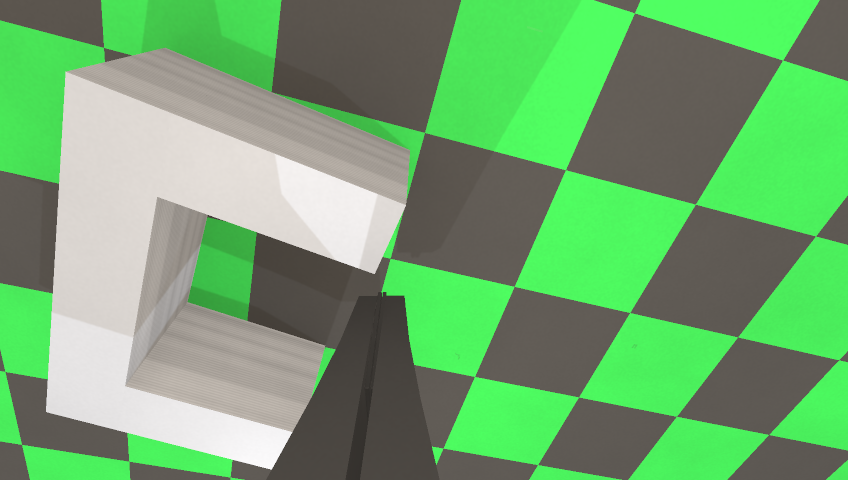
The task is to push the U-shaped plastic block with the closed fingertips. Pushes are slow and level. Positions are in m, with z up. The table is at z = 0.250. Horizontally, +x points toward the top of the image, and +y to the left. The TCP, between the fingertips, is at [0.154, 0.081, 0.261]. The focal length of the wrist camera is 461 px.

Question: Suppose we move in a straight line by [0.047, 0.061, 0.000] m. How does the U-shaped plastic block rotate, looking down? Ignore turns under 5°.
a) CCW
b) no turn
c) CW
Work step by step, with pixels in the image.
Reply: The push goes from [384, 319] to [67, 134].
In the image, it goes mostly left.
The center of mass is at [203, 270]. Projected to the push's height, it's at [210, 261].
The push's line passes above the center of mass.
Pushing left, above the center of mass, turns it counterclockwise.
Answer: a
